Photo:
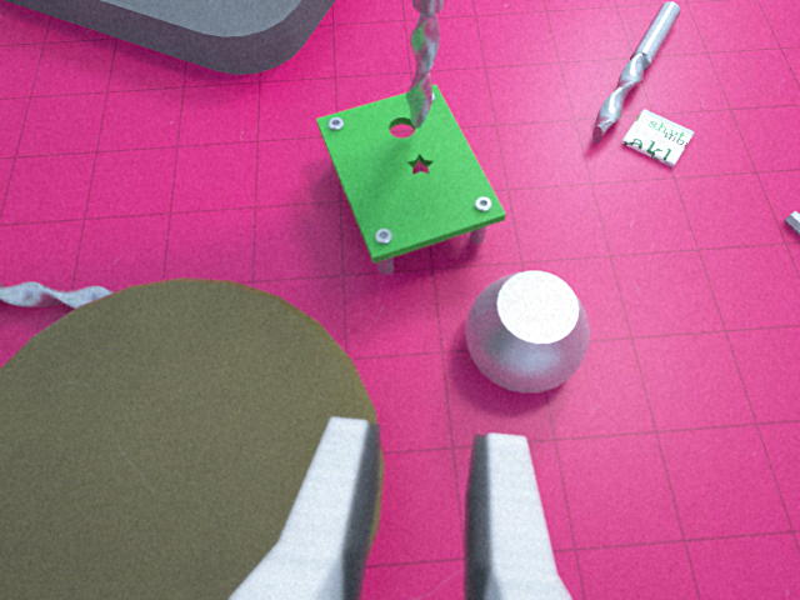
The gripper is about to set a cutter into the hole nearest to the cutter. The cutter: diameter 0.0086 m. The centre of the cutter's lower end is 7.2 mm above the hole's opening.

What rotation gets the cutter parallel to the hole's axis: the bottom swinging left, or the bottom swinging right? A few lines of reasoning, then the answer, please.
Bottom at (416, 118)
30 mm back along its center line: (424, 43)
If it were straight, that would be at (417, 44)
The difference has a component of 6.5 px right
At about 3.51 px/mm, that's 6.5 / 3.51 = 1.9 mm
Its rear end leans asin(1.9 / 30) = 4° that way, so its bottom points left
Answer: right
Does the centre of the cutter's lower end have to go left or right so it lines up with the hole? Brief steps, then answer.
Bottom at (416, 118), hole at (402, 127)
Gap along the axis ≈ 7.2 mm
Pushed straight in, it lands at (416, 133)
Its miss has a component of 14.2 px right
Scale that way ≈ 2.95 px/mm
Offset = 14.2 / 2.95 = 4.8 mm
Answer: left
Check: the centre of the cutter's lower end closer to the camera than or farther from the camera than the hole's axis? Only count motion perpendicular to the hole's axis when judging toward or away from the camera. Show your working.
Bottom at (416, 118), hole at (402, 127)
Gap along the axis ≈ 7.2 mm
Pushed straight in, it lands at (416, 133)
Its miss has a component of 5.9 px closer to the camera
Scale that way ≈ 2.29 px/mm
Offset = 5.9 / 2.29 = 2.6 mm
Answer: closer
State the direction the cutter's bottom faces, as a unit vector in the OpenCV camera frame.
[-0.05, 0.45, 0.89]
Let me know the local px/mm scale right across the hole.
2.9
